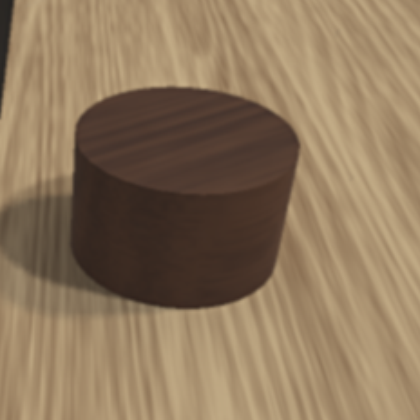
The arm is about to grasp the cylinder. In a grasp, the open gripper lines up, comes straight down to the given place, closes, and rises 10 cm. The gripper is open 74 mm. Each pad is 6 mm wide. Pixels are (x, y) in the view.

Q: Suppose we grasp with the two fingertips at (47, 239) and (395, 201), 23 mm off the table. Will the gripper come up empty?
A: Yes.
